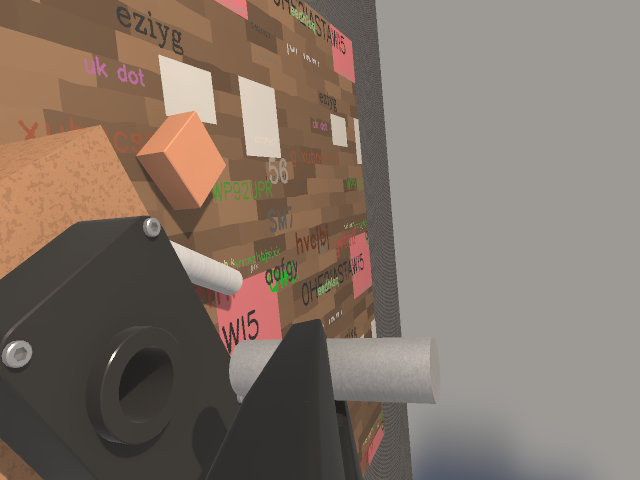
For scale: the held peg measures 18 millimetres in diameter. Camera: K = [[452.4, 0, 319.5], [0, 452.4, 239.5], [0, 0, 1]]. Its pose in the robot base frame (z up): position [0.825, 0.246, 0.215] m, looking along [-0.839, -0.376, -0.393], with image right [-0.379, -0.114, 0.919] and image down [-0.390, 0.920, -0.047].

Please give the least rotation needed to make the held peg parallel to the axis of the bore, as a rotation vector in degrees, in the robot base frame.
[-3, 0, 0]
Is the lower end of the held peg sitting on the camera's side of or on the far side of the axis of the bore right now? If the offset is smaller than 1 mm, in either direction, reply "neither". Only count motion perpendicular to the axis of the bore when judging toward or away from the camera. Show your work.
Tip at (244, 367), bore at (148, 383)
Gap along the axis ≈ 22.4 mm
Pushed straight in, it lands at (189, 363)
Its miss has a component of 37.6 px away from the camera
Scale that way ≈ 2.05 px/mm
Offset = 37.6 / 2.05 = 18.3 mm
=> Far side
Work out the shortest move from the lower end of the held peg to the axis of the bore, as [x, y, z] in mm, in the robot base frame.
[17.7, 8.8, 0.0]
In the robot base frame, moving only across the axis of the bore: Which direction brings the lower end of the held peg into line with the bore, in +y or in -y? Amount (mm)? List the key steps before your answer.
Move down in the image ≈ 7.4 mm, along [-0.08, 1.00, 0.00]
Move away from the camera ≈ -18.4 mm, along [-1.00, -0.08, 0.00]
y: 7.4 × 1.0 + -18.4 × -0.08 = 8.9 mm
=> +y, 8.9 mm
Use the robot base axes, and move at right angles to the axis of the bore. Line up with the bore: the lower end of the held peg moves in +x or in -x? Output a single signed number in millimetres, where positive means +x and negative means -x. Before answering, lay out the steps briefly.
Move down in the image ≈ 7.4 mm, along [-0.08, 1.00, 0.00]
Move away from the camera ≈ -18.4 mm, along [-1.00, -0.08, 0.00]
x: 7.4 × -0.08 + -18.4 × -1.0 = 17.8 mm
=> 17.8
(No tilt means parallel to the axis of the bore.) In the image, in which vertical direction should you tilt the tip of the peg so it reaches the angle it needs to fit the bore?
Up
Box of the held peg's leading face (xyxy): [229, 340, 258, 396]
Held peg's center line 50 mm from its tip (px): (393, 369)
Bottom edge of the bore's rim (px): (140, 423)
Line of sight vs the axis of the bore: 47°
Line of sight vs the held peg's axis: 58°
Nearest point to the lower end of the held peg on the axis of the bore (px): (207, 389)
